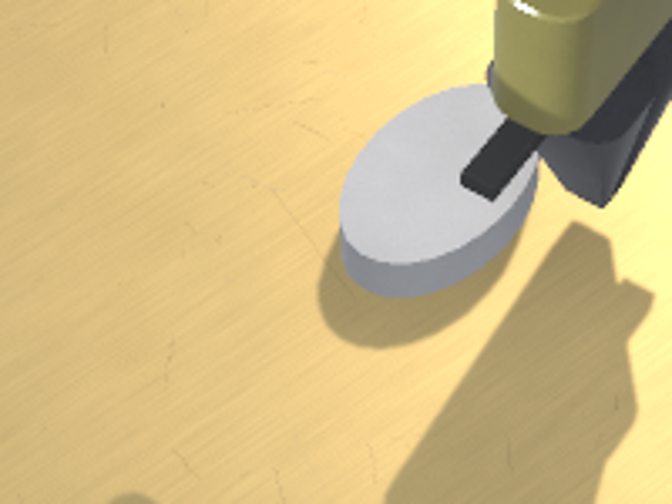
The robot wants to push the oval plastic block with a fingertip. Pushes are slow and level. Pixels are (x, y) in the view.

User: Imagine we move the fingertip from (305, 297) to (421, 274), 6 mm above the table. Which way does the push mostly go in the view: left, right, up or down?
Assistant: right

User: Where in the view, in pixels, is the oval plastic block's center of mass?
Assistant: (441, 188)

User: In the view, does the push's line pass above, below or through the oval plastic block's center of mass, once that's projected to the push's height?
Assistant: Below it

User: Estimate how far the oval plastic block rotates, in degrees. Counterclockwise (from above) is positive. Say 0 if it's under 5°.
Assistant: 25
